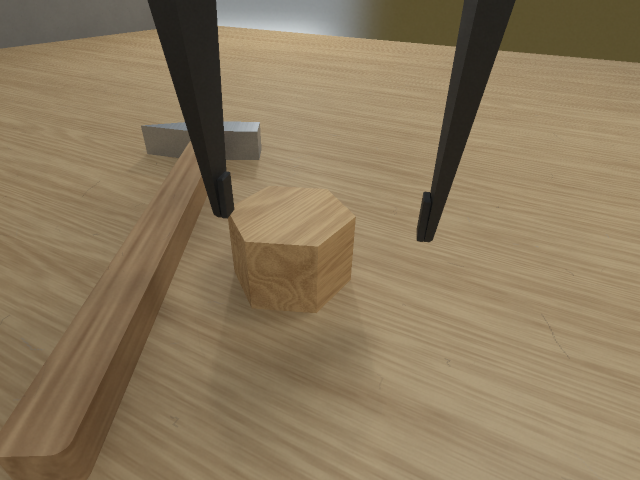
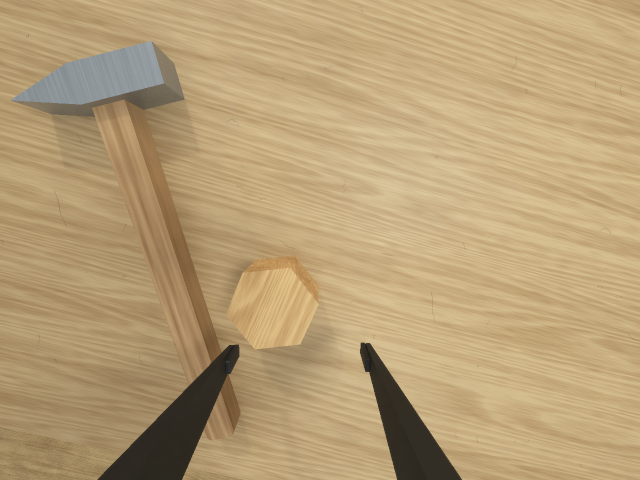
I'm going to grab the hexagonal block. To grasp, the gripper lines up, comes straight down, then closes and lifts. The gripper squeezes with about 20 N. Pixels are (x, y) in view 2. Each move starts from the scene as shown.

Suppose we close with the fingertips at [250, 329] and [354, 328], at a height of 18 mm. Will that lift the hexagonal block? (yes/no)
no

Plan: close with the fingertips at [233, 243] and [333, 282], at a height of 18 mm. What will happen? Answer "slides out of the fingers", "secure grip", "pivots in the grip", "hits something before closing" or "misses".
slides out of the fingers

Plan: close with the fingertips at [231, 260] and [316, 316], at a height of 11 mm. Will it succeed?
Yes.

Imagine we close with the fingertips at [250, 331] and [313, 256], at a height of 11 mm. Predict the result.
It's held firmly, and lifts cleanly.

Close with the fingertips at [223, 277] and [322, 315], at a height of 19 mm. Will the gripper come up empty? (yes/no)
no

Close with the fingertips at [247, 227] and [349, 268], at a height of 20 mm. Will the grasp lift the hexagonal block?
No

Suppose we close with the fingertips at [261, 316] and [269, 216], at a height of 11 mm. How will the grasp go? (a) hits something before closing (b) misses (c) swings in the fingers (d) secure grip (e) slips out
a

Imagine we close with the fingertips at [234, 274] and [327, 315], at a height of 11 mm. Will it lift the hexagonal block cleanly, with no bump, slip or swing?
Yes.

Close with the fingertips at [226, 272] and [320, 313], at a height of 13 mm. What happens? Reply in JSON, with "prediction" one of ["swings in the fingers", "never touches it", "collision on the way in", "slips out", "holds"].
{"prediction": "holds"}

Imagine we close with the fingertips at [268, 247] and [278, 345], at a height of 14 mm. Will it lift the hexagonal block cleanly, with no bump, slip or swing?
Yes.
